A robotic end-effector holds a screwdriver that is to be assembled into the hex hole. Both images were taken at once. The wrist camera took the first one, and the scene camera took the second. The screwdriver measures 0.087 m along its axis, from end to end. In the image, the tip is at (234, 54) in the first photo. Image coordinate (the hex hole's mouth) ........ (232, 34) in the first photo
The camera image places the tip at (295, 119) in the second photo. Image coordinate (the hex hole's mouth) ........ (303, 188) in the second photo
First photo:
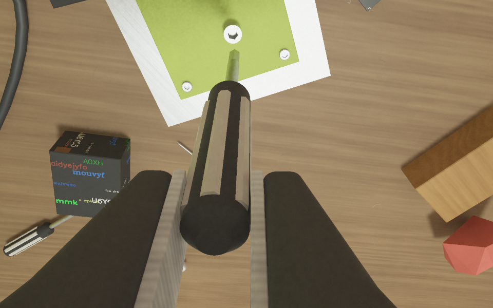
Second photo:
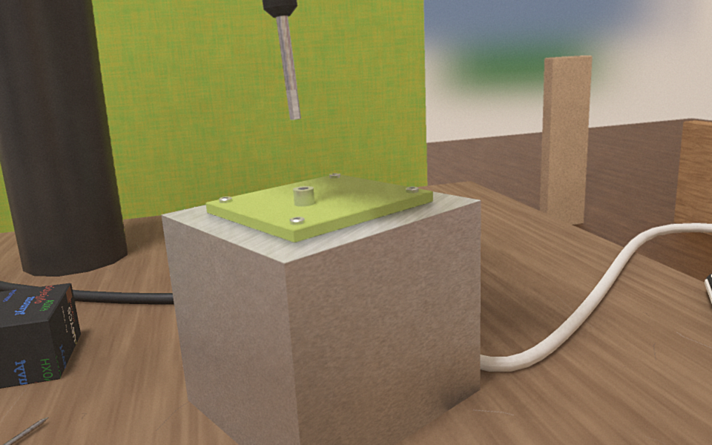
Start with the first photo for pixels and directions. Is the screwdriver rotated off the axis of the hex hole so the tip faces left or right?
Right
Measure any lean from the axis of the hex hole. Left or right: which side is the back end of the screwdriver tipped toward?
Left
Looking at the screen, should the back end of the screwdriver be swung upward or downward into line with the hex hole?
upward
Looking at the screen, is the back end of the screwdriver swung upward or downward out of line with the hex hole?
downward
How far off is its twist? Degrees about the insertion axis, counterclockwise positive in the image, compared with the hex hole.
-18
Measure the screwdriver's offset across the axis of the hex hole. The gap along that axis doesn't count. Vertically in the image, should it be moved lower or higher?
Higher
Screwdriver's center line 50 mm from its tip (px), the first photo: (226, 125)
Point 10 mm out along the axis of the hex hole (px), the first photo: (233, 40)
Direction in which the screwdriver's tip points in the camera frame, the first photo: [0.01, -0.56, 0.83]
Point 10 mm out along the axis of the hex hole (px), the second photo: (301, 160)
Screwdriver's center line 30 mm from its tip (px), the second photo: (283, 28)
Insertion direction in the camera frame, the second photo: [0.05, 0.96, 0.26]
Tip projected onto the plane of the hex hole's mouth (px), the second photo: (301, 189)
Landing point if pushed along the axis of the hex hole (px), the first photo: (234, 36)
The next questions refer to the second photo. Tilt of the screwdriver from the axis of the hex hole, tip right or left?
Right
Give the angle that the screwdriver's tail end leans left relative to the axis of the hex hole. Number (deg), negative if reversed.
3
